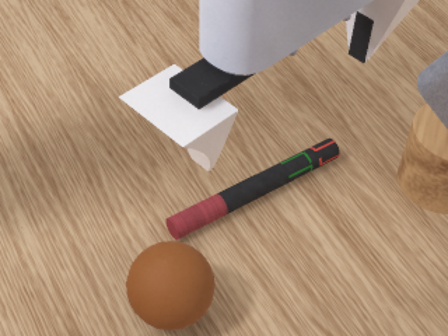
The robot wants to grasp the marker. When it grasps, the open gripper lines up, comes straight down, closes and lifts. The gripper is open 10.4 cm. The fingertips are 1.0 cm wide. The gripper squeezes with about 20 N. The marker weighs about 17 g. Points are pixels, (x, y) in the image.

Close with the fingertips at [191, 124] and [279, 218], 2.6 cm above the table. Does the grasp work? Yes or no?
No
